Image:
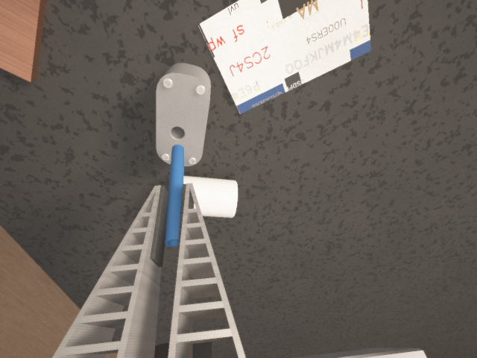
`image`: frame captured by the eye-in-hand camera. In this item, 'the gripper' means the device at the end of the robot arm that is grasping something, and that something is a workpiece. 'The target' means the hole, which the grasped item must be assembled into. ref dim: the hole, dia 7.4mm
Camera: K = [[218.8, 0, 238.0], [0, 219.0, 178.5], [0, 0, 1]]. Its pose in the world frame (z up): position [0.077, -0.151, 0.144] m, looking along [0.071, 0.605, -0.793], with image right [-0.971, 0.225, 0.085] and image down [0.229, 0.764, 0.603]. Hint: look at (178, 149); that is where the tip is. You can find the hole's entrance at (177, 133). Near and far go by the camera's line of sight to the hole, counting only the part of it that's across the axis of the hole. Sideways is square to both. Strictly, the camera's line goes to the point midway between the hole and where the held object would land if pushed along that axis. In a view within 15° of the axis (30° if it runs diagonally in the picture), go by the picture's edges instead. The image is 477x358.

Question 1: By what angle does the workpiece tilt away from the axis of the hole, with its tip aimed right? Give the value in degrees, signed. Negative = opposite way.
-7.7

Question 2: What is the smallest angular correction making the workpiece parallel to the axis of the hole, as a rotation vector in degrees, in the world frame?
[10, 2, 0]

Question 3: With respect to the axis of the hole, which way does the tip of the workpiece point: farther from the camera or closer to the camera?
Closer

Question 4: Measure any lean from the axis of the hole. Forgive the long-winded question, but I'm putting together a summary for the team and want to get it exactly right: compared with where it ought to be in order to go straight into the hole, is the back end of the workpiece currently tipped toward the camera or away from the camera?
Away

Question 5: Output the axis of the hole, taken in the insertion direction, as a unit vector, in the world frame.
[0.00, 0.00, -1.00]

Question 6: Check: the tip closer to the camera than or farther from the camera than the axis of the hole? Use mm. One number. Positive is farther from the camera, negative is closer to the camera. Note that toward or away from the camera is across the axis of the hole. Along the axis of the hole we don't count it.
3.5

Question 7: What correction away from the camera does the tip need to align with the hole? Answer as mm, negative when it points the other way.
-3.5

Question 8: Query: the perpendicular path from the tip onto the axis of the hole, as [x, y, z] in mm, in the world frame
[0.0, -4.3, 0.0]

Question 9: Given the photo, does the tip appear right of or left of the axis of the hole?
Right

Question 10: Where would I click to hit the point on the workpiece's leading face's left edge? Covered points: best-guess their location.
(171, 148)

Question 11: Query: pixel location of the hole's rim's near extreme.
(179, 127)

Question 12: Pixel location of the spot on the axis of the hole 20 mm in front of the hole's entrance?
(172, 151)

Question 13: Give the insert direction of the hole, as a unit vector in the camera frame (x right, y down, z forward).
[-0.08, -0.60, 0.79]

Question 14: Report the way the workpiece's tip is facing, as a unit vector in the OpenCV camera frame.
[-0.16, -0.72, 0.68]

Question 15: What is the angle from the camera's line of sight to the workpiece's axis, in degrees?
38.5°

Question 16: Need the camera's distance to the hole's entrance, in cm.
13.2 cm

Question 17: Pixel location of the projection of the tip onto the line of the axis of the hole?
(174, 142)

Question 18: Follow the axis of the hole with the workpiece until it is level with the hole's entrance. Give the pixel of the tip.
(180, 140)

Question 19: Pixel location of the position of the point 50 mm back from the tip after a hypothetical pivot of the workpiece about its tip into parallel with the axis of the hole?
(159, 218)

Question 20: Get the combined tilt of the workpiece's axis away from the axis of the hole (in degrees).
10.3°
